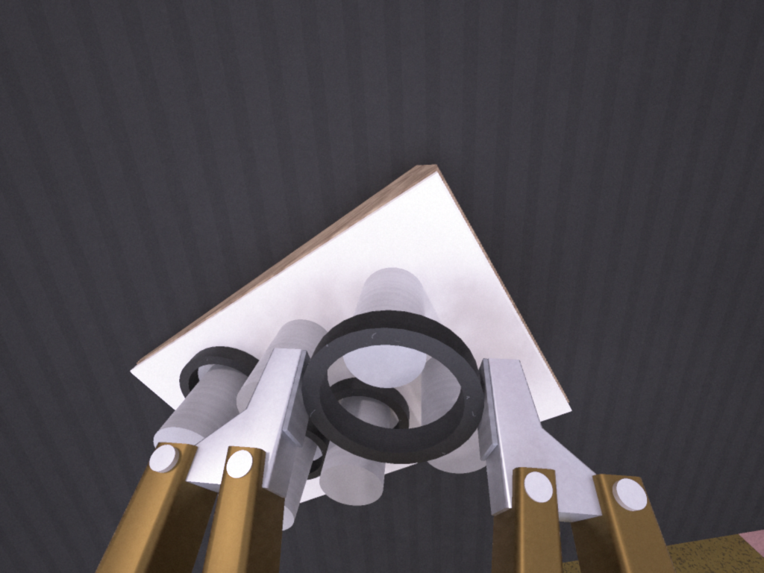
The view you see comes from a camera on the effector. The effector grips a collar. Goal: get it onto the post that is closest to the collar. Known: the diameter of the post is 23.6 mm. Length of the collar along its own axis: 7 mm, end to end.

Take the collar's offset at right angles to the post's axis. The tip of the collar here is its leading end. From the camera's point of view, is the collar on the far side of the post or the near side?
The near side
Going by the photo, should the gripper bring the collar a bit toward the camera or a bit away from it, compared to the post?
A bit away from the camera, 2.8 mm.
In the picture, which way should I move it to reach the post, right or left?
left
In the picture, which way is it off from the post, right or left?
right
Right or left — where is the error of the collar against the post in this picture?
Right
